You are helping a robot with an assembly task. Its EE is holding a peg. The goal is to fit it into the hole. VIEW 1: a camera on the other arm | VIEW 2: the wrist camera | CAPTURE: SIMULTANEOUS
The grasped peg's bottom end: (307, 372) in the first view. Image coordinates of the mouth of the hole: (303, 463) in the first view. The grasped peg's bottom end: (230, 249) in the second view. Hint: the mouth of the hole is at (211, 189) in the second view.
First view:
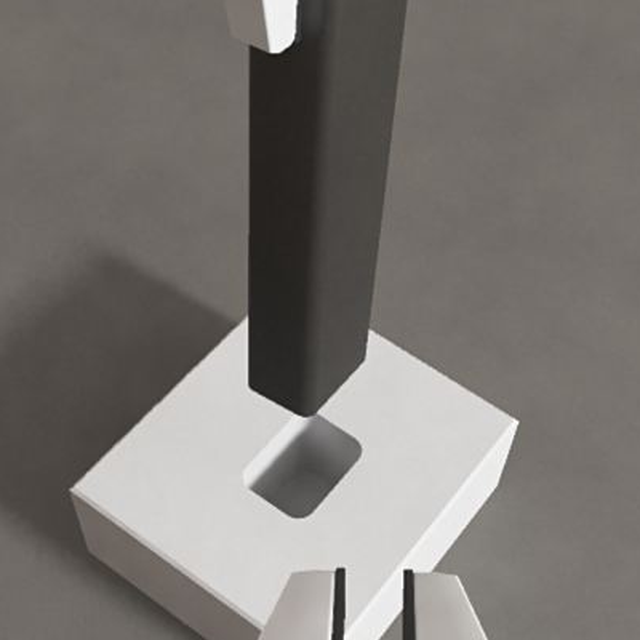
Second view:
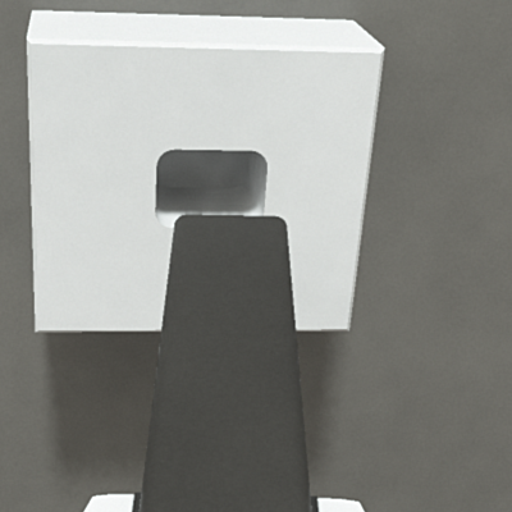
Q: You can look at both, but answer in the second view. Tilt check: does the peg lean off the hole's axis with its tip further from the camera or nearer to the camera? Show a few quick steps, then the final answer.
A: Tip at (230, 249)
50 mm back along its center line: (227, 391)
If it were straight, that would be at (269, 372)
The difference has a component of 7.3 px further from the camera
At about 5.46 px/mm, that's 7.3 / 5.46 = 1.3 mm
Its back end leans asin(1.3 / 50) = 1° that way, so its tip points nearer to the camera
Final answer: Nearer
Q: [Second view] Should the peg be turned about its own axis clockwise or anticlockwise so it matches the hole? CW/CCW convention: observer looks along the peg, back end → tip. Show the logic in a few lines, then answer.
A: Across its tip, its midline runs from (177, 248) to (282, 250)
Matched to the hole, that would run from (177, 246) to (282, 252)
So it's rolled about 3° anticlockwise
Final answer: Clockwise
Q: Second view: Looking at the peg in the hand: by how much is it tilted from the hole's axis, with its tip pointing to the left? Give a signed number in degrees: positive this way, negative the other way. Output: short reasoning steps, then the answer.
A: Tip at (230, 249)
50 mm back along its center line: (227, 391)
If it were straight, that would be at (269, 372)
The difference has a component of 46.3 px to the left
At about 6.35 px/mm, that's 46.3 / 6.35 = 7.3 mm
Its back end leans asin(7.3 / 50) = 8° that way, so its tip points to the right
Final answer: -8
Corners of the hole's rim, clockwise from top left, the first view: (304, 404), (369, 447), (301, 525), (235, 479)
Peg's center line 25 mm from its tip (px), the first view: (313, 277)
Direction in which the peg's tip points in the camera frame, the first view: [-0.07, 0.65, 0.75]
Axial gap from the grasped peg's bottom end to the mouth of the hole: 35.5 mm
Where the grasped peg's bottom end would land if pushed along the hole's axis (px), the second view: (210, 189)
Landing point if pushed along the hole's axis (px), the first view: (303, 463)
